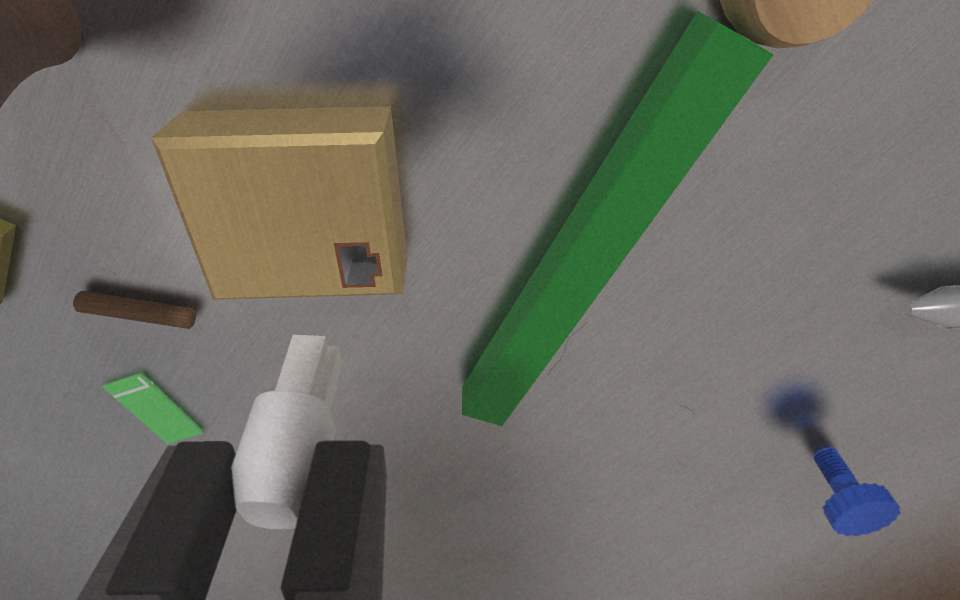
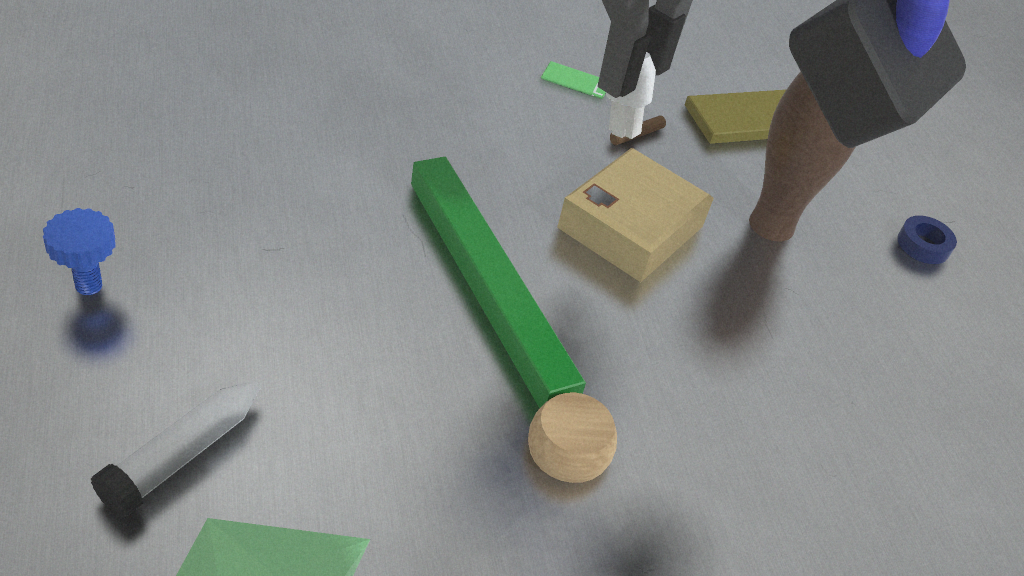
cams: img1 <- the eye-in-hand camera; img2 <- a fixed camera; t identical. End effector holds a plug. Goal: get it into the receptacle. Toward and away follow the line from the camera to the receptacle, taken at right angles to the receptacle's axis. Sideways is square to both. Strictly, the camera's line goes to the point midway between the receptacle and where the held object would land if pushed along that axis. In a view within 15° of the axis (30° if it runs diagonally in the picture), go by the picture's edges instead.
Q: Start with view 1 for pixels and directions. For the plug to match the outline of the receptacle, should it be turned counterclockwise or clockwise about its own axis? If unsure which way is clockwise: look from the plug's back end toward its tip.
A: Counterclockwise
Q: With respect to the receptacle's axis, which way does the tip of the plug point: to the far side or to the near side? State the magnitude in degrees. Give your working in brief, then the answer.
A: If it were straight, the plug would be seen about 44° from end-on
It's seen about 56° from end-on
Its back end leans 56 - 44 = 12° to the far side, so its tip points to the near side
=> Near side, 12°
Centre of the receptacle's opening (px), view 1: (355, 265)
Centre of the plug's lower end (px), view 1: (314, 351)
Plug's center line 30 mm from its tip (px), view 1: (275, 490)
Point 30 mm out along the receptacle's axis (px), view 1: (335, 342)
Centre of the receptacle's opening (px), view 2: (601, 195)
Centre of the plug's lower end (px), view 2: (624, 131)
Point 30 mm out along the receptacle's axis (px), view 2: (616, 141)
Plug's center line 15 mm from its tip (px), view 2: (628, 98)
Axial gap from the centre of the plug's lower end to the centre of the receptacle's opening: 33.5 mm
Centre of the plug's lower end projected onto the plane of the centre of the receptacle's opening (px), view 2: (607, 192)
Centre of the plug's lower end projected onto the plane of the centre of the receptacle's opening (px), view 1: (341, 263)
